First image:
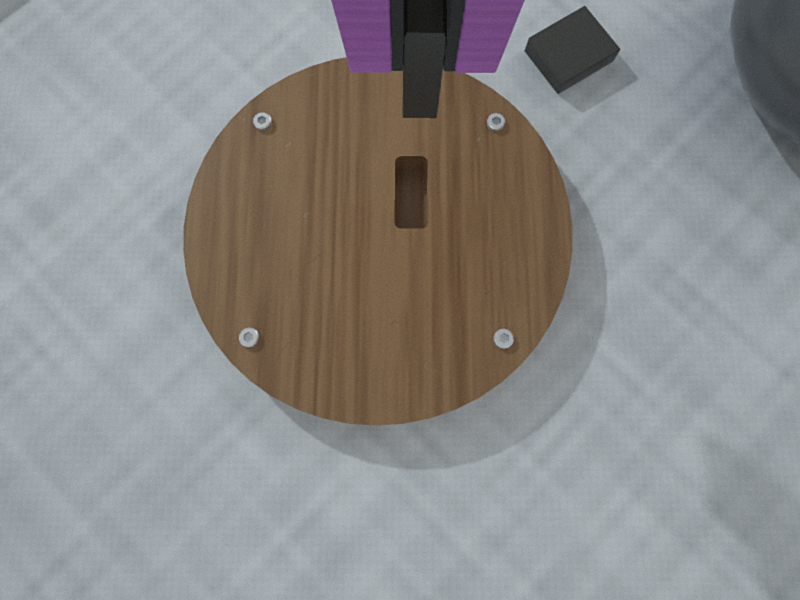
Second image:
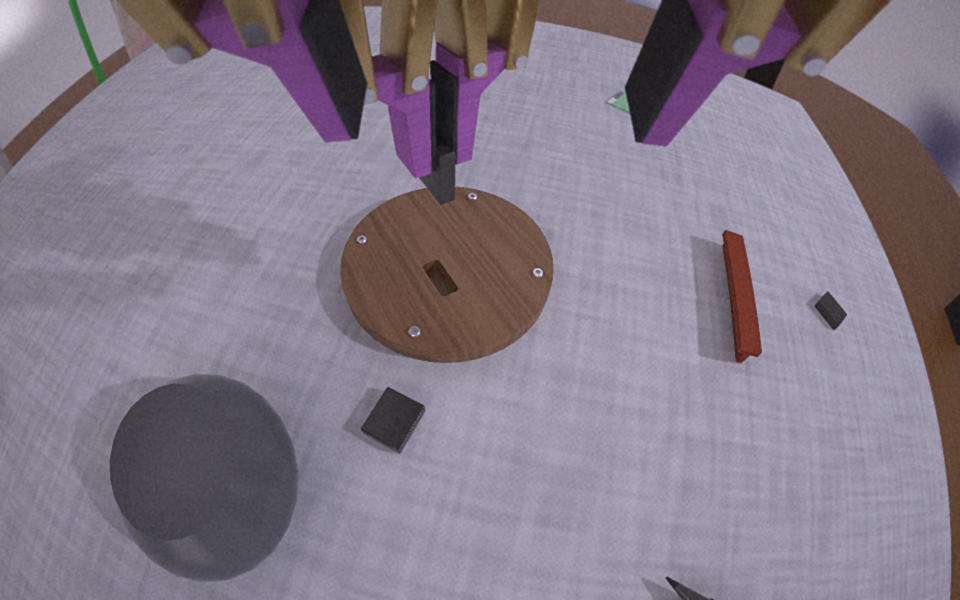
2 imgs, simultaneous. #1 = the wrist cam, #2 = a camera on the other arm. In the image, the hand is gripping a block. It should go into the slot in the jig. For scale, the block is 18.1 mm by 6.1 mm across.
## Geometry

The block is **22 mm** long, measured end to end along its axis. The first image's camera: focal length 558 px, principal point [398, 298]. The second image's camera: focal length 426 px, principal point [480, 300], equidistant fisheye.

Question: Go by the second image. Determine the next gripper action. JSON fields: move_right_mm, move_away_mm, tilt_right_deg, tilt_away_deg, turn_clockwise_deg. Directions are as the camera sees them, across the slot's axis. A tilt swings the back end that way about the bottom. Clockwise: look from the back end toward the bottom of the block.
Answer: {"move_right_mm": 0.5, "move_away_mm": -0.3, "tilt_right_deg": 0, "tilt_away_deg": 0, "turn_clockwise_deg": 0}
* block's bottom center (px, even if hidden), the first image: [419, 73]
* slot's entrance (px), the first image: [411, 191]
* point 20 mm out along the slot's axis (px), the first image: [413, 158]
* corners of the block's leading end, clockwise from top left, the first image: [404, 31], [434, 31], [434, 118], [404, 117]
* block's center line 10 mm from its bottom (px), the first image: [421, 36]
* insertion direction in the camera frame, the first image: [0.00, 0.21, 0.98]
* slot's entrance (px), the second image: [440, 277]
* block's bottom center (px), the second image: [436, 189]
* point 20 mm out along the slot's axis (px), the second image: [439, 249]
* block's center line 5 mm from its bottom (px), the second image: [436, 179]
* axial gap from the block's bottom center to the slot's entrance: 54 mm
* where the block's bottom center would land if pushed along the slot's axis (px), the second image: [439, 277]
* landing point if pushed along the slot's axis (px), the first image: [412, 193]
